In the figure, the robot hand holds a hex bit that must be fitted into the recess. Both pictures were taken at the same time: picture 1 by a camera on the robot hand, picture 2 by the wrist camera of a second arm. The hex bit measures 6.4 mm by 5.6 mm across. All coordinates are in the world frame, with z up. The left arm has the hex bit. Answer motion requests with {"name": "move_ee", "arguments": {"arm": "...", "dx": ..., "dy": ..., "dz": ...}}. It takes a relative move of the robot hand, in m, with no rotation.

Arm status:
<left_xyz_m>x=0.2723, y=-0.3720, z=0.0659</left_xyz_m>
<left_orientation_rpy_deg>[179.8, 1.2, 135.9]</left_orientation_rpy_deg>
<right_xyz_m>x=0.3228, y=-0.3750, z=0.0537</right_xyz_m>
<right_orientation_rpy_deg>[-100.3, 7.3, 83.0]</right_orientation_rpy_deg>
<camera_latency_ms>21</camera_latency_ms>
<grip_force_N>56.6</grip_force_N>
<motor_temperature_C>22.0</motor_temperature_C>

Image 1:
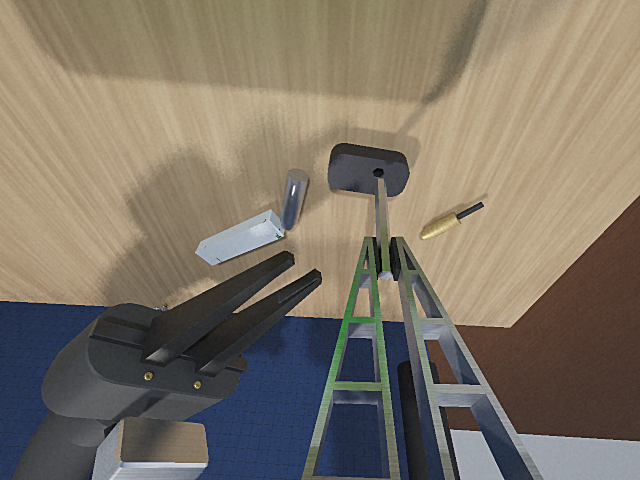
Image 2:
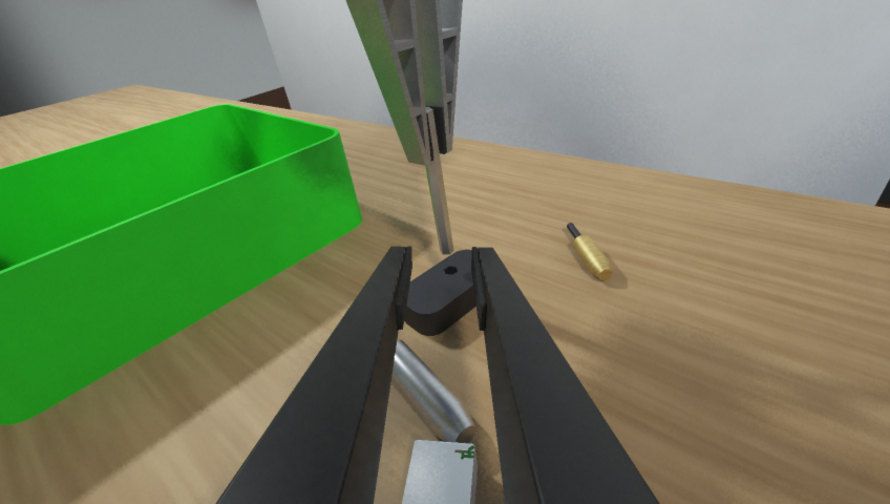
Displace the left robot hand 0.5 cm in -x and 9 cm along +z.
{"name": "move_ee", "arguments": {"arm": "left", "dx": -0.0050, "dy": 0.0000, "dz": 0.0900}}
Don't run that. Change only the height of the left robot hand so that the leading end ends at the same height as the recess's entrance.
{"name": "move_ee", "arguments": {"arm": "left", "dx": 0.0000, "dy": 0.0000, "dz": -0.0104}}
